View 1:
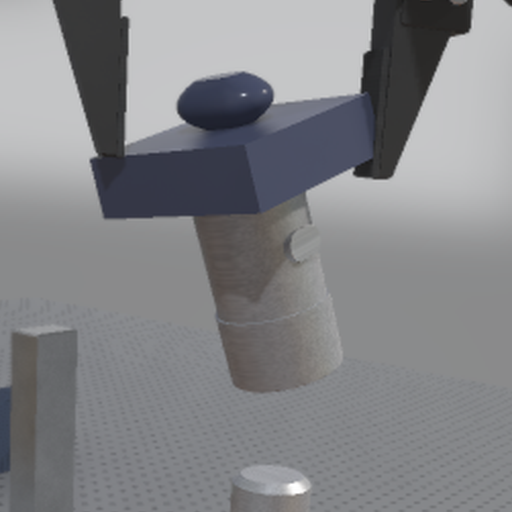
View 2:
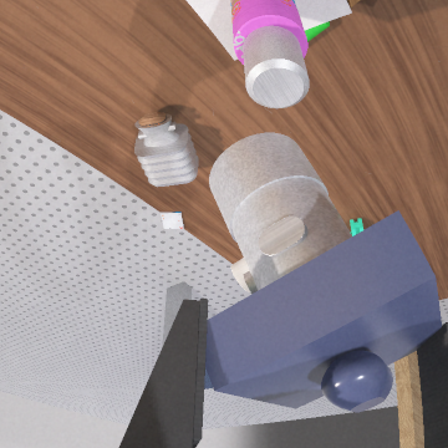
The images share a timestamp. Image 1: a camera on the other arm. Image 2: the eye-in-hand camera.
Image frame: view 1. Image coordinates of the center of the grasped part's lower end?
(287, 369)
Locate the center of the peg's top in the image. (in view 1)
(272, 474)
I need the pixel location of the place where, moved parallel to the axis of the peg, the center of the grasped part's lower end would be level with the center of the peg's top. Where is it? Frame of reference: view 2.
(252, 119)
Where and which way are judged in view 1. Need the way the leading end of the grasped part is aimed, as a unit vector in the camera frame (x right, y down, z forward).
[0.20, 0.89, 0.41]
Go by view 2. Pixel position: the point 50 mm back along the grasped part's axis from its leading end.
(330, 317)
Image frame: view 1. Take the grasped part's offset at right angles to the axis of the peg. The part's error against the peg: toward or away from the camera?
Away
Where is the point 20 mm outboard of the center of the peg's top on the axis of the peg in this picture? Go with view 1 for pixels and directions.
(278, 395)
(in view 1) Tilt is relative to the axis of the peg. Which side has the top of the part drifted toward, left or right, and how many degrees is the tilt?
Left, 17°
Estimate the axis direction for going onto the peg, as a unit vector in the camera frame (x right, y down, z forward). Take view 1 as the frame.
[-0.09, 0.96, 0.25]
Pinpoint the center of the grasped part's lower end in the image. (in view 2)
(256, 170)
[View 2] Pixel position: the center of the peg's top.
(278, 88)
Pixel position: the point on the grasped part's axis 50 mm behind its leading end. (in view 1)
(241, 173)
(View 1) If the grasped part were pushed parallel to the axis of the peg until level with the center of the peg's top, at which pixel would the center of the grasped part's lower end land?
(280, 457)
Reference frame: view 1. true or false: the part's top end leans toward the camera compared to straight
true
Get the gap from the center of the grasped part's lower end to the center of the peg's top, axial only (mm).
23.5 mm
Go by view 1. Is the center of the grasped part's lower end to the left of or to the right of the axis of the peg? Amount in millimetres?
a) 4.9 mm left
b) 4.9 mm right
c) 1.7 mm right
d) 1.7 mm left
c
